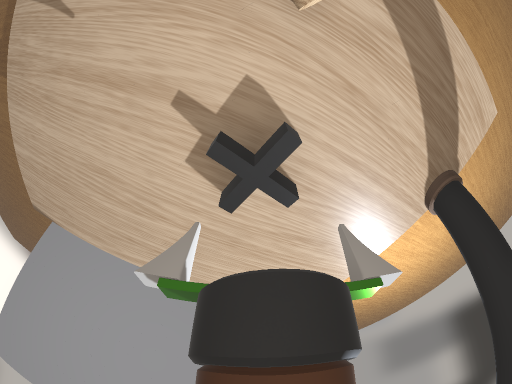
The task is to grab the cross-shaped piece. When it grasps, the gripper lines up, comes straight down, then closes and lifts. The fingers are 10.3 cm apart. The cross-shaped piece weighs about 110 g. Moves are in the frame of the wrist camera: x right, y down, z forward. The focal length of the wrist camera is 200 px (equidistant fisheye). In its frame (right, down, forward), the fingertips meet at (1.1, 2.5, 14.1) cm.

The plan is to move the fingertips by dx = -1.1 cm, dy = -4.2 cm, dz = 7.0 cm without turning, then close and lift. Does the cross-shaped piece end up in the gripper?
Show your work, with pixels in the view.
Open fingertips: (208, 175) and (303, 176)
Their height above the table: 3.2 cm
Way in: clear.
Between the pads: nothing. They close 0.3 cm short of it.
Answer: No

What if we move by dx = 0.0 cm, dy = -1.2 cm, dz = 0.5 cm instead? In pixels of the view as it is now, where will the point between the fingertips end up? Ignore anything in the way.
(270, 209)

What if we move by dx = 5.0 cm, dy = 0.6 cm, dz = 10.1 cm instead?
(305, 216)
